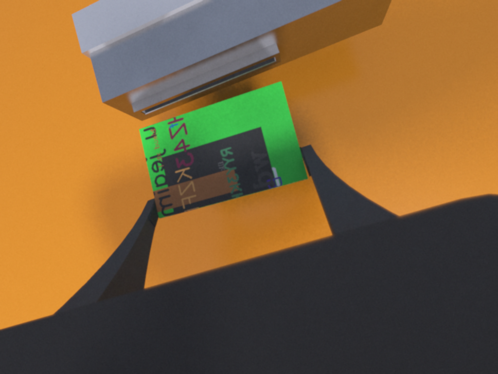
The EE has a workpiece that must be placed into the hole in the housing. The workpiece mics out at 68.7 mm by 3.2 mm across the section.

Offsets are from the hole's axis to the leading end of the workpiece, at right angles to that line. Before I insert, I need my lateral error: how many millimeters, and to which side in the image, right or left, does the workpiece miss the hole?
2.0 mm, left

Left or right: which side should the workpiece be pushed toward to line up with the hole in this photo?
right

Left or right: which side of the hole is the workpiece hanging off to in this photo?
left

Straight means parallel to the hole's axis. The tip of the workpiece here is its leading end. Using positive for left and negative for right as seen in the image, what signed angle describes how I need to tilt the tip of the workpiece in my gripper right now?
3°

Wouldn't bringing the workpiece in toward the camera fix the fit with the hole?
No

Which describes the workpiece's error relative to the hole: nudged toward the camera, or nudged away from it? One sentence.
It's nudged toward the camera.
